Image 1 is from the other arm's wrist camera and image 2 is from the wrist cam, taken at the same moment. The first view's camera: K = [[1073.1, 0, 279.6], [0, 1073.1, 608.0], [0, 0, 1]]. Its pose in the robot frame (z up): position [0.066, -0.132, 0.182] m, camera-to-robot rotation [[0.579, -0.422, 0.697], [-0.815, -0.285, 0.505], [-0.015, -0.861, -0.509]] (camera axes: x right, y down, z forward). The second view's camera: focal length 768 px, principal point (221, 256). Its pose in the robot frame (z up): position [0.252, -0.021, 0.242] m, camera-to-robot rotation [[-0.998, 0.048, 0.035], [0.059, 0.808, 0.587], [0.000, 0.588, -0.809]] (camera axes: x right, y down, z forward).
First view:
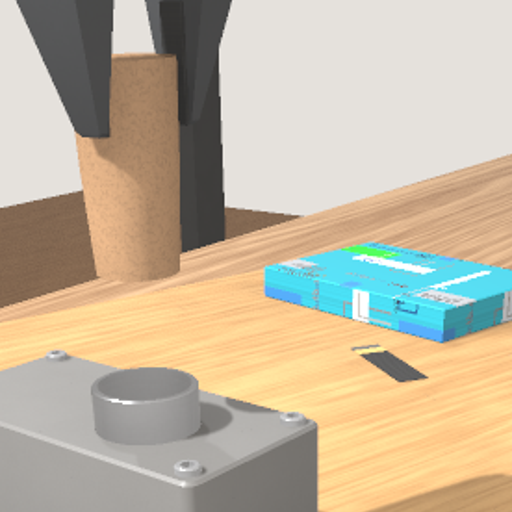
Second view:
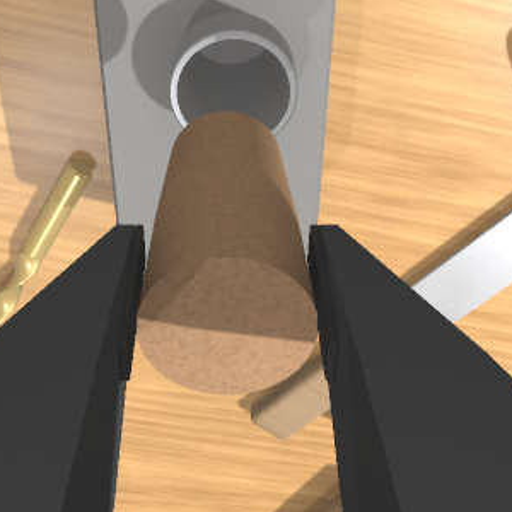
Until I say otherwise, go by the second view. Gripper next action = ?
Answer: Shift the held stopper 1.7 mm to the right and 0.8 mm toward the viewer. Then push it straight in.
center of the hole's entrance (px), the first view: (144, 383)
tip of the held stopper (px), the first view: (138, 271)
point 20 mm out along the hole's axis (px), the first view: (138, 301)
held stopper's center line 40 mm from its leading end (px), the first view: (123, 82)
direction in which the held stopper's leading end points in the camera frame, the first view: [0.01, 0.86, 0.51]
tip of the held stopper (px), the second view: (225, 161)
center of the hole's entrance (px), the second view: (233, 94)
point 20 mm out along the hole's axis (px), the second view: (234, 139)
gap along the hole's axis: 26.6 mm
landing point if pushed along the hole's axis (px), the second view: (225, 98)
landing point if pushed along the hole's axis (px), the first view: (147, 381)
